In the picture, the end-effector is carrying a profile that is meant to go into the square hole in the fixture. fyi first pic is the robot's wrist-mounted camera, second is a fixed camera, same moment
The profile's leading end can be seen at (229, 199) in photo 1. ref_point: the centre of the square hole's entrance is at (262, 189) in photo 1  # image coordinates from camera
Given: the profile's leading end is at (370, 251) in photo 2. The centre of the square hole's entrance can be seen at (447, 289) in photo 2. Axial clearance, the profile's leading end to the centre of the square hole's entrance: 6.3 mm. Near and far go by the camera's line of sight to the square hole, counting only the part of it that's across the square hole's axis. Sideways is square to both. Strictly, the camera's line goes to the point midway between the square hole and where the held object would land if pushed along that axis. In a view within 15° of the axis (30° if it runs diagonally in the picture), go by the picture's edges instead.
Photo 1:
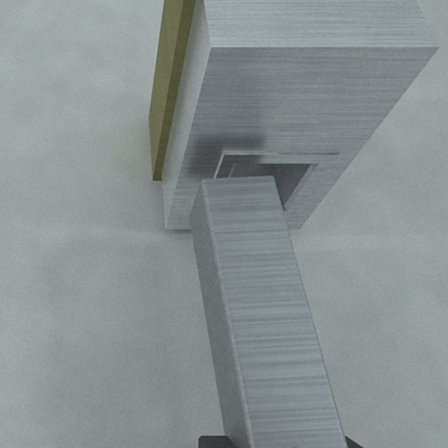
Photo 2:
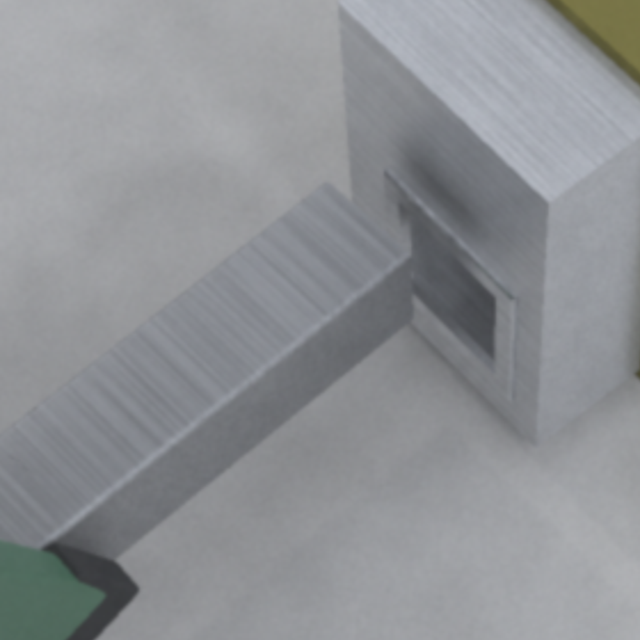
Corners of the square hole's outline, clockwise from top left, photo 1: (237, 166), (312, 166), (284, 209), (218, 209)
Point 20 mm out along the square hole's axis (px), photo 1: (273, 247)
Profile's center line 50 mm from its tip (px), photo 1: (266, 373)
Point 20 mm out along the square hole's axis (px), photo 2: (351, 359)
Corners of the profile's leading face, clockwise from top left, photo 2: (324, 178), (410, 254), (413, 322), (331, 248)
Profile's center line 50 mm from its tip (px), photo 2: (132, 439)
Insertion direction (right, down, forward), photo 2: [0.77, -0.58, 0.26]
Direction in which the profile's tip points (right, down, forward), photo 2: [0.73, -0.62, 0.28]
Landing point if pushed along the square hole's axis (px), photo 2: (399, 230)
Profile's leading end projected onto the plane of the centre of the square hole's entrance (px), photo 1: (226, 181)

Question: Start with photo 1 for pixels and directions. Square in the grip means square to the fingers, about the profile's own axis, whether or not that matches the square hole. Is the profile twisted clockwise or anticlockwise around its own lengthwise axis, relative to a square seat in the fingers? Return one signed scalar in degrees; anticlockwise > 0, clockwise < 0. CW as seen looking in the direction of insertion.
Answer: 0

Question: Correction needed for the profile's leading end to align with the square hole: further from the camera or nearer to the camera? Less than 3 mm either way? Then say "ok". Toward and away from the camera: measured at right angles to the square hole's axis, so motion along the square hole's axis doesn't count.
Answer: Further

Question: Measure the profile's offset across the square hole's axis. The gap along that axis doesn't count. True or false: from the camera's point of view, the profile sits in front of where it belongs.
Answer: True

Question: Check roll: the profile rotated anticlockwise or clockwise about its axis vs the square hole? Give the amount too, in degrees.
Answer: 0°

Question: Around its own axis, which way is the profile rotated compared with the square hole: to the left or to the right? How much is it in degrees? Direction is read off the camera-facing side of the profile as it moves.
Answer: 0°

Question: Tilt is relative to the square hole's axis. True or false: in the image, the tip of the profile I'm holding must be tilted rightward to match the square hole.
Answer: True

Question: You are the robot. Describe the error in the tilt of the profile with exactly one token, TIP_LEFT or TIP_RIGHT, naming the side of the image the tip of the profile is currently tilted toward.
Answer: TIP_LEFT
